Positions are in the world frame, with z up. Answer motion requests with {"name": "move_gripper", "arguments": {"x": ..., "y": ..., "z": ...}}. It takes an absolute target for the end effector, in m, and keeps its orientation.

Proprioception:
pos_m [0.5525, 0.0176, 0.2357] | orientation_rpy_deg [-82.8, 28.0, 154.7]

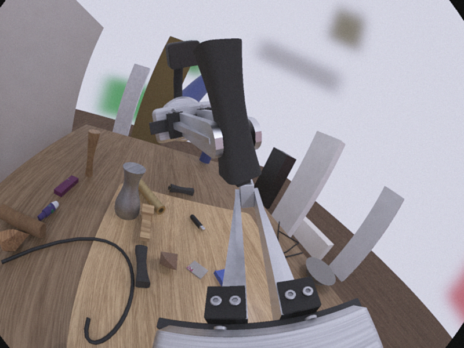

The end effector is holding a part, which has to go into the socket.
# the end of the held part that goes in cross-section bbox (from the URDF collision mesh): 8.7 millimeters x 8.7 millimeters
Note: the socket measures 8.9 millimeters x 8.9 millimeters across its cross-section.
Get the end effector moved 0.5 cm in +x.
{"name": "move_gripper", "arguments": {"x": 0.5575, "y": 0.0176, "z": 0.2357}}
